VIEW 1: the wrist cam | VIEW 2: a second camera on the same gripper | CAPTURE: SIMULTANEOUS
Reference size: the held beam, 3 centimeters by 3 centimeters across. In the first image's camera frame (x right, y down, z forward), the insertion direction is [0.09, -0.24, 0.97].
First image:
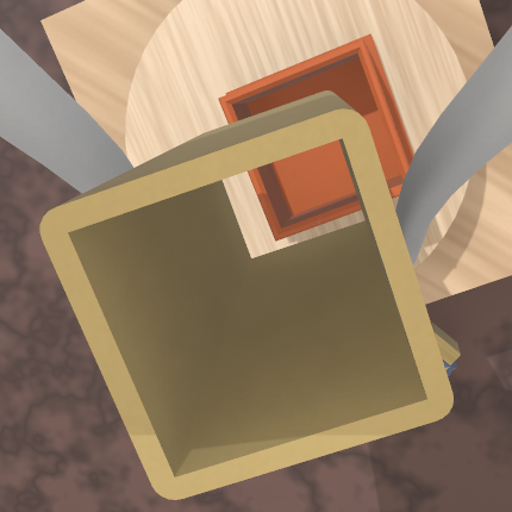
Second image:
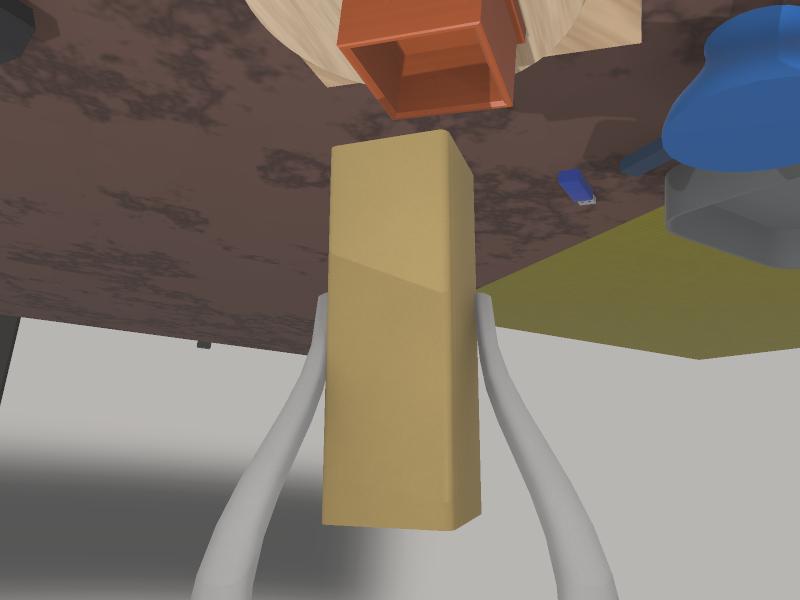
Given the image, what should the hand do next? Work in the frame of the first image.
Tilt the held beam's back end 5.3° left, pivoting on its tip. Turn it 2.4° counterclockwise, as seen from its back end. Move the held beam 4.3 mm right and 6.5 mm toward the top of the picture. Then slide it straight in.
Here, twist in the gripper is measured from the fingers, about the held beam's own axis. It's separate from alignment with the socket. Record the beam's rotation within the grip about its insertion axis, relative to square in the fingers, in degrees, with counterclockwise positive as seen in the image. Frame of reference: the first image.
+18.8°
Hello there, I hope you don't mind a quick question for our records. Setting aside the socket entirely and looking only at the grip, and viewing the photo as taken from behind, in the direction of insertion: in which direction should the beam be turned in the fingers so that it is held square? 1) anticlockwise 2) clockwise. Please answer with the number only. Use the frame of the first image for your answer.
2
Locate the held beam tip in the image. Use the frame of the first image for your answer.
(288, 182)
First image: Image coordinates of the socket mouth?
(317, 144)
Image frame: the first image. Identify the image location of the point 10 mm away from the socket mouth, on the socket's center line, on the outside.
(313, 147)
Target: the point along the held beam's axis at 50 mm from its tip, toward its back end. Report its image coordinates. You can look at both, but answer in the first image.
(275, 232)
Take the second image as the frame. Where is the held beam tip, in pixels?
(405, 163)
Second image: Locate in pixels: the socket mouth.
(429, 78)
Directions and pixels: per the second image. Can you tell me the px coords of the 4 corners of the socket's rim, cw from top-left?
(349, 51), (472, 31), (502, 103), (396, 116)
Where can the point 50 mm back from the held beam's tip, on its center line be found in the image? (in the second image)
(405, 354)
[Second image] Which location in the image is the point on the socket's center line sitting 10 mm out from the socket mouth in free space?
(426, 114)
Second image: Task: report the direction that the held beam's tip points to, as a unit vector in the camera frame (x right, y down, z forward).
[0.00, -0.98, 0.20]
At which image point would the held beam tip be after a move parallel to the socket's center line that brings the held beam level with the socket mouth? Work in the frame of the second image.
(413, 91)
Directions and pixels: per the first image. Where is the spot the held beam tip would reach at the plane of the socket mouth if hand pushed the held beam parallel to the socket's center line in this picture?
(299, 172)
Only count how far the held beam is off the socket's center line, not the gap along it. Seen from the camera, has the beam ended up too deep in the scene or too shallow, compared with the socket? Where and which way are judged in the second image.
Too deep
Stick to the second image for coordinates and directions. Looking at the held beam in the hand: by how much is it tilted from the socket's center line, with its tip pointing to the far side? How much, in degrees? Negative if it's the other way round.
-0.9
